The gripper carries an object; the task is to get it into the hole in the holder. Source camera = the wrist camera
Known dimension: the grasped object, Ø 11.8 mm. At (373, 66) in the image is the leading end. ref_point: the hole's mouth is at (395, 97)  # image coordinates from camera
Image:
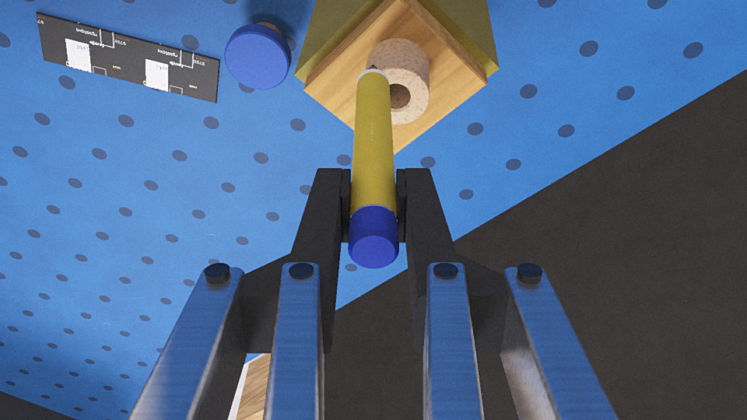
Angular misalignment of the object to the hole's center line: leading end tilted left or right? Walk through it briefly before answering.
Leading end at (373, 66)
50 mm back along its center line: (373, 126)
If it were straight, that would be at (363, 146)
The difference has a component of 8.0 px right
At about 3.14 px/mm, that's 8.0 / 3.14 = 2.5 mm
Its tail end leans asin(2.5 / 50) = 3° that way, so its leading end points left
Final answer: Left
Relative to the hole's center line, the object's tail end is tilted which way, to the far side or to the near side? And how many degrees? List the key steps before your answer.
Leading end at (373, 66)
50 mm back along its center line: (373, 126)
If it were straight, that would be at (363, 146)
The difference has a component of 19.3 px to the near side
At about 2.51 px/mm, that's 19.3 / 2.51 = 7.7 mm
Its tail end leans asin(7.7 / 50) = 9° that way, so its leading end points to the far side
Final answer: 9 degrees to the near side
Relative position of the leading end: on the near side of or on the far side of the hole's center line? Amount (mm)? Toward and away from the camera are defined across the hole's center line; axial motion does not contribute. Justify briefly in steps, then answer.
Leading end at (373, 66), hole at (395, 97)
Gap along the axis ≈ 7.7 mm
Pushed straight in, it lands at (374, 56)
Its miss has a component of 39.9 px to the near side
Scale that way ≈ 2.15 px/mm
Offset = 39.9 / 2.15 = 18.6 mm
Final answer: 18.6 mm to the near side
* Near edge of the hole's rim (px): (397, 85)
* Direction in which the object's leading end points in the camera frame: [0.00, -0.59, 0.81]
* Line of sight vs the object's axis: 22 degrees
